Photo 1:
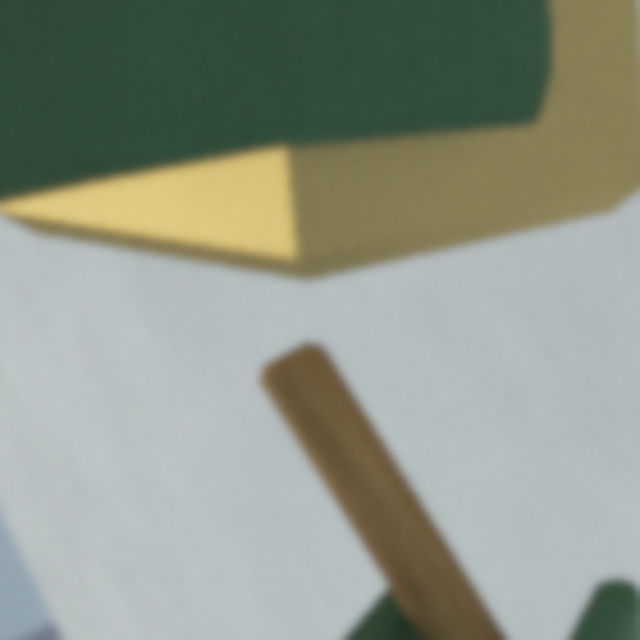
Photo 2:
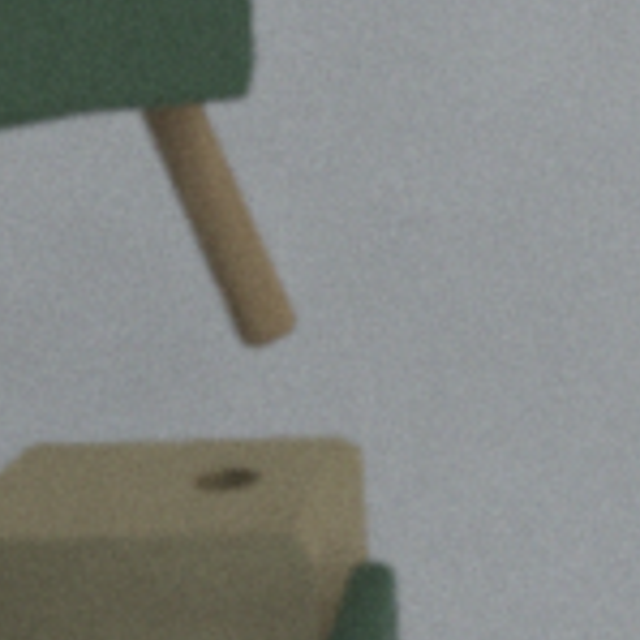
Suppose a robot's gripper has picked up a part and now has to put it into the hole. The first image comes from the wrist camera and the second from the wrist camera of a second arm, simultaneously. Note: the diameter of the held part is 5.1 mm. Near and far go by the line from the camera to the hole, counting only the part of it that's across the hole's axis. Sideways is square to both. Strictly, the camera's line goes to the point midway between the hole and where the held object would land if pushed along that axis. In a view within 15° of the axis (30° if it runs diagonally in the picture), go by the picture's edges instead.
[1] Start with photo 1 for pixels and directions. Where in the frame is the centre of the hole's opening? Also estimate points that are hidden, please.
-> [277, 214]
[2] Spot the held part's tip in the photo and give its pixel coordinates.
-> [284, 353]
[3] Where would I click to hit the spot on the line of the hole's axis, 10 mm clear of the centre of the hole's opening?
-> [291, 355]
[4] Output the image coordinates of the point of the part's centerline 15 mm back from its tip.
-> [394, 526]
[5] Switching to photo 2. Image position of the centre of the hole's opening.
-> [226, 479]
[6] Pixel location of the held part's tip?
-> [273, 340]
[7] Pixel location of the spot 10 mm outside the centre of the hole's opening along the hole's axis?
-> [218, 359]
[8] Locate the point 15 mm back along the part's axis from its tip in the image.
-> [201, 176]
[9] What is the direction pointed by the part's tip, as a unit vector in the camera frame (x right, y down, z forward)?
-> [0.42, 0.90, -0.12]
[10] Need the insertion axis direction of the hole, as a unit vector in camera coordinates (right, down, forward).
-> [0.03, 0.99, 0.14]
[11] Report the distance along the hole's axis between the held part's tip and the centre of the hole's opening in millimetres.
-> 11 mm
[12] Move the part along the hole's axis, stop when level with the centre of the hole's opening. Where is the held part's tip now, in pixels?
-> [281, 469]
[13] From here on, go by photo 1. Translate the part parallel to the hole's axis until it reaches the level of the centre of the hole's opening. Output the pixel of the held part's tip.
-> [269, 204]
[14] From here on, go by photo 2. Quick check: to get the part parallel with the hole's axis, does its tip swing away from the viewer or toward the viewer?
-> away
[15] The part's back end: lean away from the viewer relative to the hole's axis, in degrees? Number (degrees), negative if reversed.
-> 19.5
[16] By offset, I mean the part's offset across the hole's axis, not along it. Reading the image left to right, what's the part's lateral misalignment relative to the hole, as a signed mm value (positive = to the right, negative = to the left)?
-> +4 mm
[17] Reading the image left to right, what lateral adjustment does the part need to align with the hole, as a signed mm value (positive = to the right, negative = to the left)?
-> -4 mm
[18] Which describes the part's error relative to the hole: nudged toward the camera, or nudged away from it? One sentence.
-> It's nudged away from the camera.
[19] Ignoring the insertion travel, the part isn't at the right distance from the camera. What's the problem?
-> It's too far from the camera.
